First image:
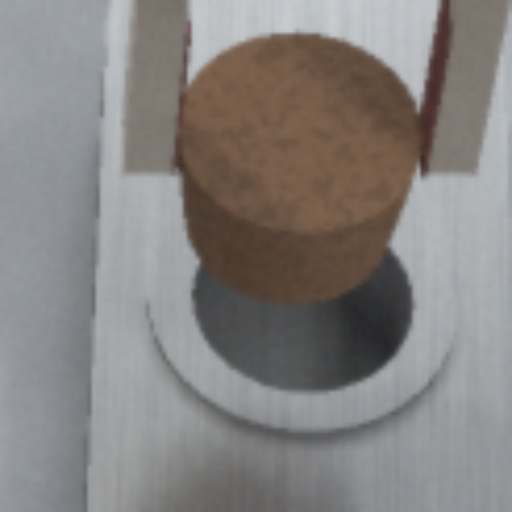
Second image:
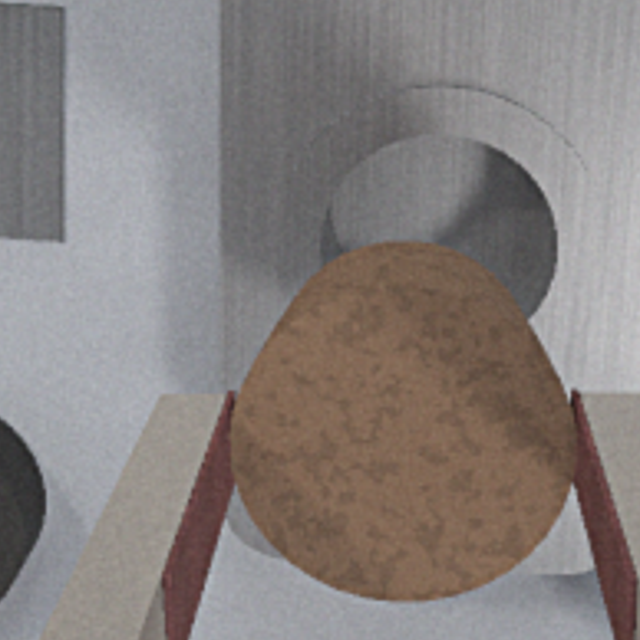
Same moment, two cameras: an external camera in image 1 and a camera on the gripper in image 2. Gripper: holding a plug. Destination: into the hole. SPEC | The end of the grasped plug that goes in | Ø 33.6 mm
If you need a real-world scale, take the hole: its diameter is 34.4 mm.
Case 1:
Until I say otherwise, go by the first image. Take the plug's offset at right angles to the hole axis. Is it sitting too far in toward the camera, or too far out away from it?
Too far in toward the camera
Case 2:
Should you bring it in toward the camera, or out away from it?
Out away from it
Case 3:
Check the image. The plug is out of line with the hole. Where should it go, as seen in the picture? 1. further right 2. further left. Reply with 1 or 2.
1
